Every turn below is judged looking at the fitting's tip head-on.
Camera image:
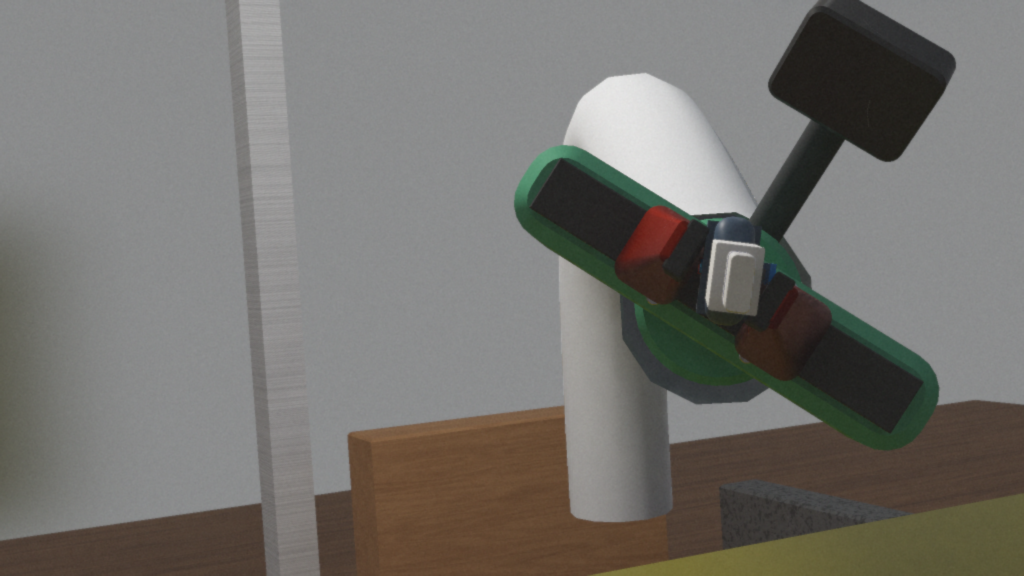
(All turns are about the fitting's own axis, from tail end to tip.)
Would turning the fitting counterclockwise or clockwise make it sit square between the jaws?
Clockwise
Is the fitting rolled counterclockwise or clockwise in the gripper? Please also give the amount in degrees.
Counterclockwise, 25 deg
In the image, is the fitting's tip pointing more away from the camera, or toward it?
Toward
